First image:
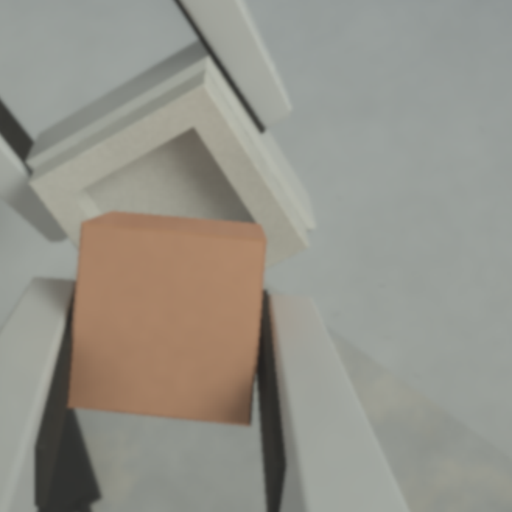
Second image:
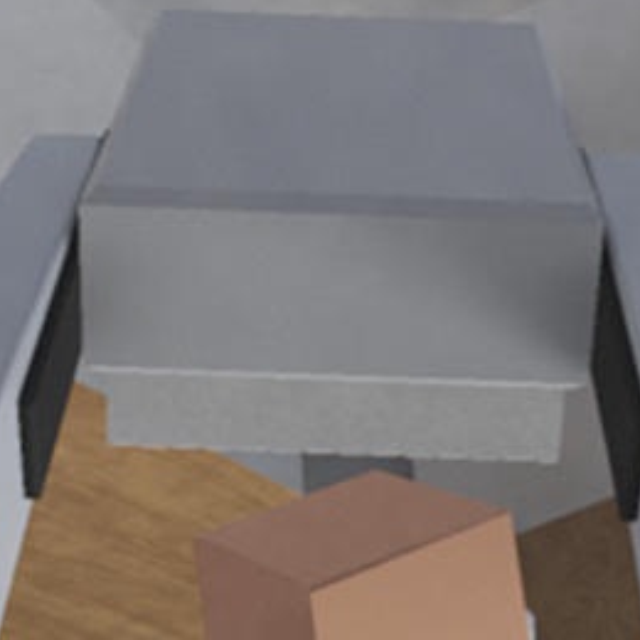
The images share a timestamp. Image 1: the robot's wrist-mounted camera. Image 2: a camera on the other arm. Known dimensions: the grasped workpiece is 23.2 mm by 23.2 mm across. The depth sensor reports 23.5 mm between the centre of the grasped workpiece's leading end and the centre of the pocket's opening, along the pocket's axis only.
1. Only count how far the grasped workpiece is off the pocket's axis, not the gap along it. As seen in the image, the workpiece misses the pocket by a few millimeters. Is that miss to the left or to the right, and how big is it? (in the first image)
To the right, 2.5 mm
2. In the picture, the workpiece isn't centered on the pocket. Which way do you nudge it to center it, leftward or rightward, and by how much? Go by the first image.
Leftward, 2.5 mm
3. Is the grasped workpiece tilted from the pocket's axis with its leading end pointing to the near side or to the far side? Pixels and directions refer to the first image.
far side
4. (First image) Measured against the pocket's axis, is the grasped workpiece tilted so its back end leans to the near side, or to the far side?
near side
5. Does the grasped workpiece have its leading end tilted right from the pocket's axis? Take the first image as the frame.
yes
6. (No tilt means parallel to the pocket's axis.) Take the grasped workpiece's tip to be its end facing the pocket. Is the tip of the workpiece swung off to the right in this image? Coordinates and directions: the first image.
Yes.
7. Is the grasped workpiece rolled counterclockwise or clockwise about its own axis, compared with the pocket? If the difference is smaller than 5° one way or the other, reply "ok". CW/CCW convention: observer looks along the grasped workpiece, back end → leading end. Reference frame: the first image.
clockwise
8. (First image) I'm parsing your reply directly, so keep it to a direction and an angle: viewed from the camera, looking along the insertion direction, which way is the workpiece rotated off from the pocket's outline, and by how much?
clockwise 35°
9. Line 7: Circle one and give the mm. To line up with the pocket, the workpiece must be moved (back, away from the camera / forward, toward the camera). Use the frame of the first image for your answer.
Forward, toward the camera, 0.7 mm
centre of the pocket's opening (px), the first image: (170, 216)
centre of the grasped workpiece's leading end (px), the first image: (180, 291)
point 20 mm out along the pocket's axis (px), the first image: (165, 274)
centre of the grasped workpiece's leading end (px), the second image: (346, 521)
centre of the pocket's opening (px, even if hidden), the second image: (337, 328)
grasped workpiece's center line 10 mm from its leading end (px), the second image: (361, 624)
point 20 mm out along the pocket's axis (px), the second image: (330, 506)
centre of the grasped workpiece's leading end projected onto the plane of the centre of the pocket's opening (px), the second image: (355, 317)
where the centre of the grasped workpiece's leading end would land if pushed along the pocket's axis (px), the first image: (183, 221)
